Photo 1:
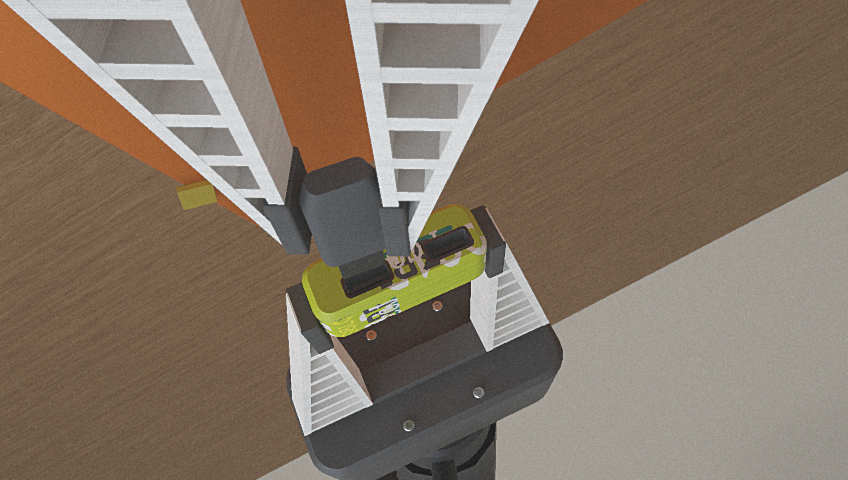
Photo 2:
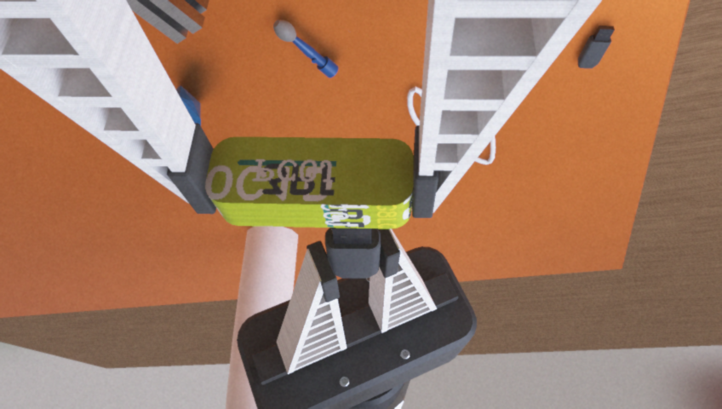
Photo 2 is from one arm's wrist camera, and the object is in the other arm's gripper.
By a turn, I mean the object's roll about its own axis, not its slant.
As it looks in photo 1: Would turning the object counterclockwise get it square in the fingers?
No

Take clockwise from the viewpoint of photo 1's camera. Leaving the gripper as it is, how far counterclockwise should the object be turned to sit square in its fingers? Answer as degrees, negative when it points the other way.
-24

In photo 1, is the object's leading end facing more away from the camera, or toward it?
Away

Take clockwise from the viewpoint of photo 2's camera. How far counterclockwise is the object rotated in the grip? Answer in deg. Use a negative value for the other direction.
-24

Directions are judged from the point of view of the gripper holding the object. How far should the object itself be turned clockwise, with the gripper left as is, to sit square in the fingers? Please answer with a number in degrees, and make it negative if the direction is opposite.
24
